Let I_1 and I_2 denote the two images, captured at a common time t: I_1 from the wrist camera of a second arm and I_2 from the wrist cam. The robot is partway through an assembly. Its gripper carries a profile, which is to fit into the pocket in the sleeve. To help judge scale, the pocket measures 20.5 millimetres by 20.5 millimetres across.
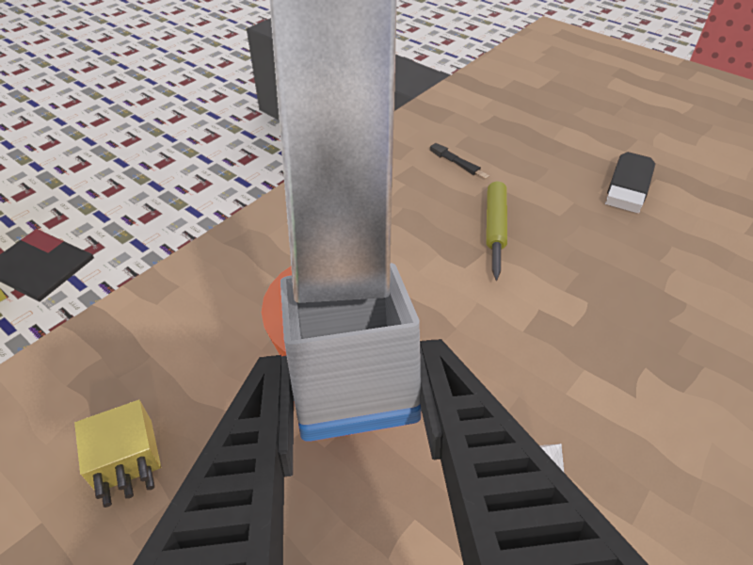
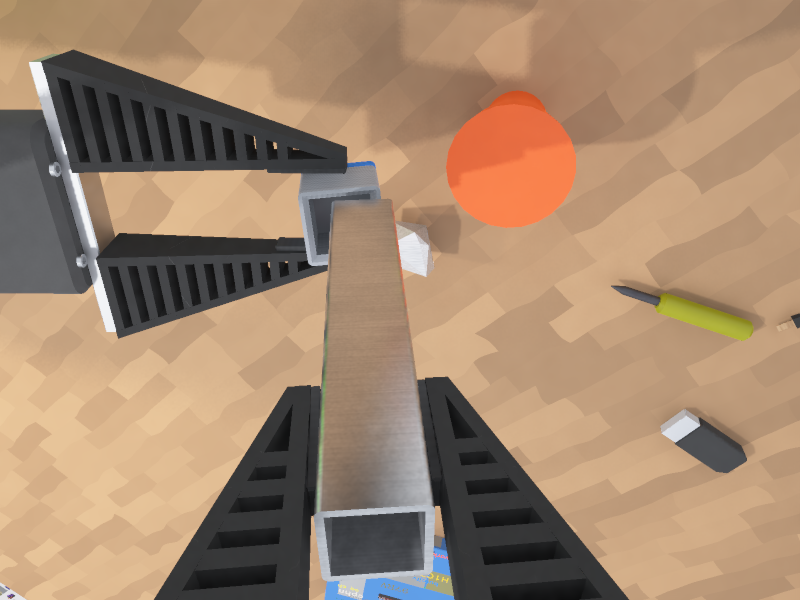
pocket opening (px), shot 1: (345, 299)
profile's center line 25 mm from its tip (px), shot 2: (364, 266)
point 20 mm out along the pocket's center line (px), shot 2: (344, 253)
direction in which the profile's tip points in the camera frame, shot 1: [-0.01, 0.85, 0.53]
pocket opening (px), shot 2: (343, 227)
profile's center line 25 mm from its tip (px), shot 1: (336, 167)
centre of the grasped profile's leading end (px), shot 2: (363, 227)
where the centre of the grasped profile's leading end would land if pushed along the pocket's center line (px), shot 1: (340, 283)
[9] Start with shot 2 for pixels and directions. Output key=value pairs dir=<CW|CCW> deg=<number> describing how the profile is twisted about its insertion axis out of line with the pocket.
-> dir=CW deg=3
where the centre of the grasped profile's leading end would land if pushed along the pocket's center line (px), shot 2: (362, 224)
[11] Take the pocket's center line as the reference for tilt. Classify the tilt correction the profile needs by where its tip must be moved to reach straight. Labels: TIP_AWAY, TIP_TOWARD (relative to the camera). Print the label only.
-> TIP_AWAY
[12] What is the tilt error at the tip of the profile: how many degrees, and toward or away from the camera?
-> 3° toward the camera
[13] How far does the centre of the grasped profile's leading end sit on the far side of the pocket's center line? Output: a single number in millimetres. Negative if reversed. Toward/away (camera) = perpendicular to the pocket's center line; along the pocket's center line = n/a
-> -0.5
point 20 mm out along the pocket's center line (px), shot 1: (336, 212)
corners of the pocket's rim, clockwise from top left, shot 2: (308, 201), (371, 195), (376, 251), (316, 257)
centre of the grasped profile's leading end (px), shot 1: (339, 275)
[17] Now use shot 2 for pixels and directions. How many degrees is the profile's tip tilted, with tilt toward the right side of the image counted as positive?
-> 2°
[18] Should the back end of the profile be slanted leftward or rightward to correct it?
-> It should be slanted rightward.
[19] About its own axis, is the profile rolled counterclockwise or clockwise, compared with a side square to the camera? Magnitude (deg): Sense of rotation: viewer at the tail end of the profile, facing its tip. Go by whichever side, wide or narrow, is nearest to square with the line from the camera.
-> 0°
